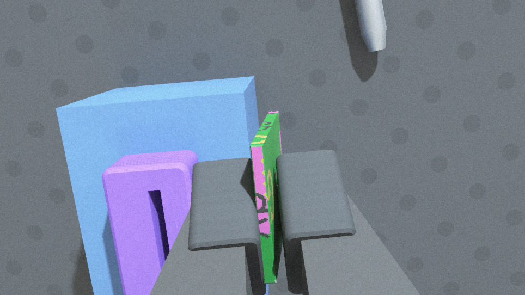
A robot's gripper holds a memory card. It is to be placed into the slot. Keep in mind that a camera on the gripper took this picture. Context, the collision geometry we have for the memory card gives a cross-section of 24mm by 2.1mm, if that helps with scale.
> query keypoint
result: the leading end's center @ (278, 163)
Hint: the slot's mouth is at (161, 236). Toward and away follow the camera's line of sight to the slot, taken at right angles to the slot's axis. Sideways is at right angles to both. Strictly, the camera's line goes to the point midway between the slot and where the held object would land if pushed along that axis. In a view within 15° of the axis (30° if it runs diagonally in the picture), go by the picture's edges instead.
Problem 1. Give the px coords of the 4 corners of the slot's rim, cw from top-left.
(147, 191), (160, 190), (174, 279), (162, 280)

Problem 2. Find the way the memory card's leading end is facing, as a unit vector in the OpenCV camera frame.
[0.08, -0.26, 0.96]

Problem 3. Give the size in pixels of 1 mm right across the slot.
3.9

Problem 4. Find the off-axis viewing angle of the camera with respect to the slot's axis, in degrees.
28

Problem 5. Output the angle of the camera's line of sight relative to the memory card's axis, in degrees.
16

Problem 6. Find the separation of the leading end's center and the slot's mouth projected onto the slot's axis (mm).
9

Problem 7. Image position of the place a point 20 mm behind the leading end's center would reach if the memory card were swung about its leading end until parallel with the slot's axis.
(277, 192)

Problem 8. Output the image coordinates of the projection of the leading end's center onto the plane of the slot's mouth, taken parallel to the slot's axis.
(278, 153)

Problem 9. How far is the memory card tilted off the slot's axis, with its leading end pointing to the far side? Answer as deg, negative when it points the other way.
-2

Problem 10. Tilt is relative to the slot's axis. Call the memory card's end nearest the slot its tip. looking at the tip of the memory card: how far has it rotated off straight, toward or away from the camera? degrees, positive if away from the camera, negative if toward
-2°

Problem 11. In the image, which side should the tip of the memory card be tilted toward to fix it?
Left

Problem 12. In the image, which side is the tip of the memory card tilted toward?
Right

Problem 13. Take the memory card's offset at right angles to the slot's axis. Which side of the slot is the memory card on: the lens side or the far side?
the lens side

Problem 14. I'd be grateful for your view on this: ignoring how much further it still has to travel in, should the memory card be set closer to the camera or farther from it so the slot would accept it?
farther
